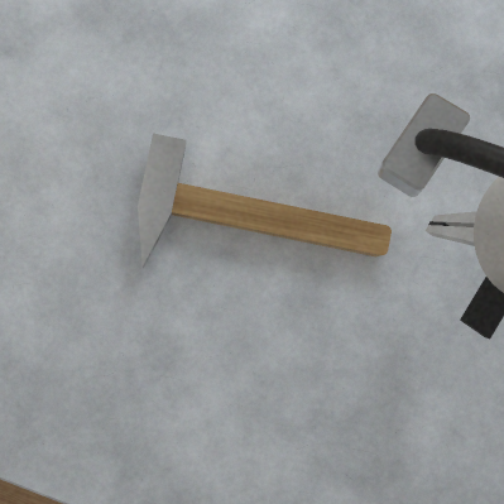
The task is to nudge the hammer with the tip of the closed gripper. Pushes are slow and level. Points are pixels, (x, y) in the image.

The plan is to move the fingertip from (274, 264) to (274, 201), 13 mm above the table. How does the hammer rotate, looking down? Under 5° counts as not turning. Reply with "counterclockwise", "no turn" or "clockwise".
counterclockwise
